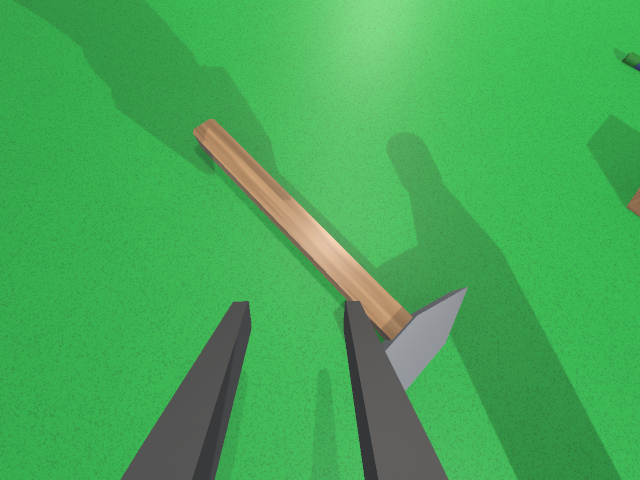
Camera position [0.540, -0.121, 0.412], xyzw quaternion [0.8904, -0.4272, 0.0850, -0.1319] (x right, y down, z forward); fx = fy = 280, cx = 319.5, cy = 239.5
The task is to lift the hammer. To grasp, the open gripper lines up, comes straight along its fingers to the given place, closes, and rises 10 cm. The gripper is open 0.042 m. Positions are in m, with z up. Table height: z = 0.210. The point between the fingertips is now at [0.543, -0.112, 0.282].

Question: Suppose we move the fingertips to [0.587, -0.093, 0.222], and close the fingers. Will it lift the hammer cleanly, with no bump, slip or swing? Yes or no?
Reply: No

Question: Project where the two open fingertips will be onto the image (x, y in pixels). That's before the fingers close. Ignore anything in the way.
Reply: [290, 250] and [349, 250]

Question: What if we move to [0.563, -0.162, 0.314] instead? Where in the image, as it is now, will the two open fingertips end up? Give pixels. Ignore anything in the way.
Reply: [386, 356] and [510, 355]

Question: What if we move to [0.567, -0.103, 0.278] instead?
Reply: [271, 262] and [356, 262]
